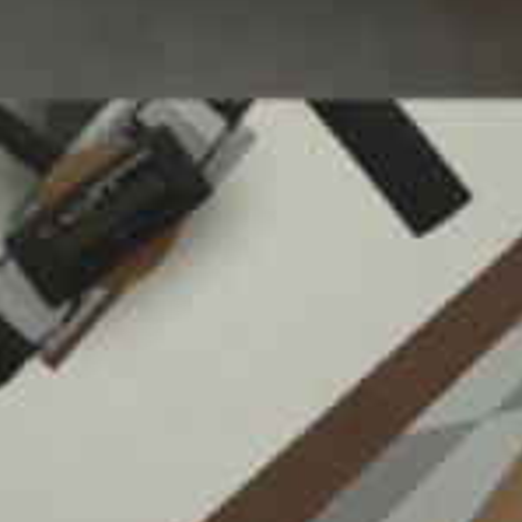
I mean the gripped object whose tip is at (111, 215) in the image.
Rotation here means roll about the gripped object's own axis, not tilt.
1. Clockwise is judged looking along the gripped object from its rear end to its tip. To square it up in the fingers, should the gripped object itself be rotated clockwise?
yes
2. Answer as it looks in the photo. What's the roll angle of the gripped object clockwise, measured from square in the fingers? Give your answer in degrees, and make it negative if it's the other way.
12
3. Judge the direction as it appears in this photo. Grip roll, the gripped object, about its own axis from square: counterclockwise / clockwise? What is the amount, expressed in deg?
clockwise, 12°
